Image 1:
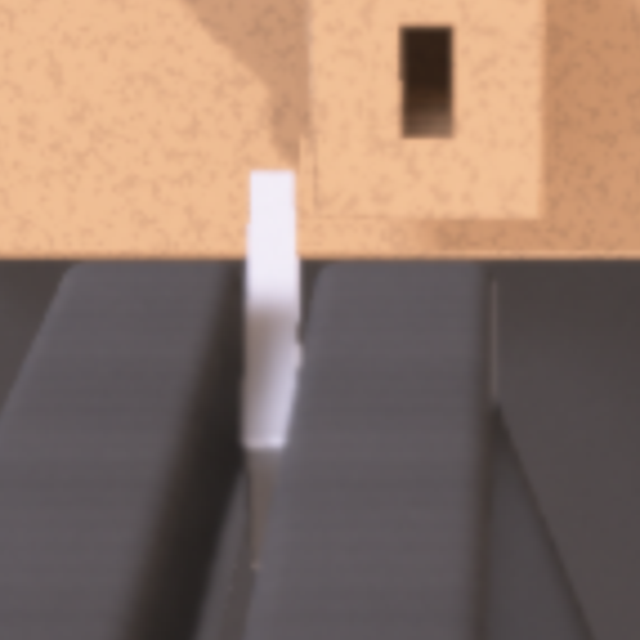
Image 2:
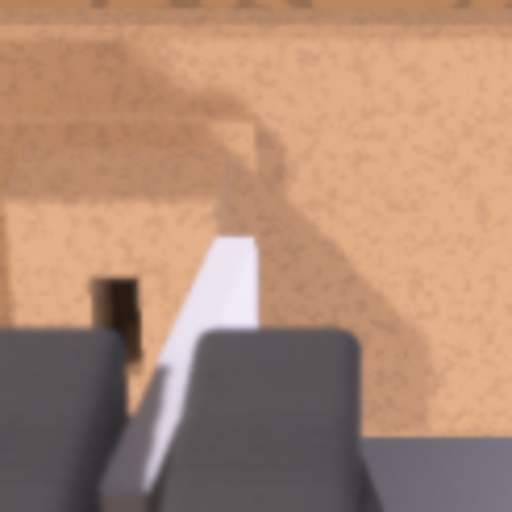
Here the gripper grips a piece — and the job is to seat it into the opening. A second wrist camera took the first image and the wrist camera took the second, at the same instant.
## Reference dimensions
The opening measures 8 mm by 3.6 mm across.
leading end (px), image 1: (274, 221)
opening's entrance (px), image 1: (426, 81)
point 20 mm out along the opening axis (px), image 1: (414, 193)
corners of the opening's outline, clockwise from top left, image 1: (398, 23), (453, 23), (454, 138), (400, 138)
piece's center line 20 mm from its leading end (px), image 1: (274, 356)
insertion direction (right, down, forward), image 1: [0.00, -0.42, 0.91]
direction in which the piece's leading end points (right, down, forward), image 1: [-0.10, -0.42, 0.90]
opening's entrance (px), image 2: (116, 326)
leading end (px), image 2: (237, 283)
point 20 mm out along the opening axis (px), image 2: (81, 450)
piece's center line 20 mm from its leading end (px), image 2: (184, 410)
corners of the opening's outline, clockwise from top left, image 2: (89, 276), (138, 276), (144, 376), (95, 376)
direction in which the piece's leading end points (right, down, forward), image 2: [0.10, -0.42, 0.90]
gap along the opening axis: 8.0 mm
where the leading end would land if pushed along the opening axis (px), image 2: (244, 241)
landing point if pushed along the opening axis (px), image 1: (286, 176)

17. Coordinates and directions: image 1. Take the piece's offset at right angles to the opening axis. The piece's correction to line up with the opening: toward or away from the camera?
Toward

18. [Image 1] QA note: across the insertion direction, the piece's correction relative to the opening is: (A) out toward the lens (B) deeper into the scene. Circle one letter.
A

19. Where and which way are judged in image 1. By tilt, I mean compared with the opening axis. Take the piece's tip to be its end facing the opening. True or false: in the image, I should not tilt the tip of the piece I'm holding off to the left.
True

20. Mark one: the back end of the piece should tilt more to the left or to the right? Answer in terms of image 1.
left

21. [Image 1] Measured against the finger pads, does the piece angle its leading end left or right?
left

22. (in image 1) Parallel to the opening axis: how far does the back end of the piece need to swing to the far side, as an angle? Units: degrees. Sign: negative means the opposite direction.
1

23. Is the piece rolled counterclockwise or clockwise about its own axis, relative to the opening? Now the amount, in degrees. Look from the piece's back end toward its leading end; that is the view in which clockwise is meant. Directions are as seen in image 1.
0°
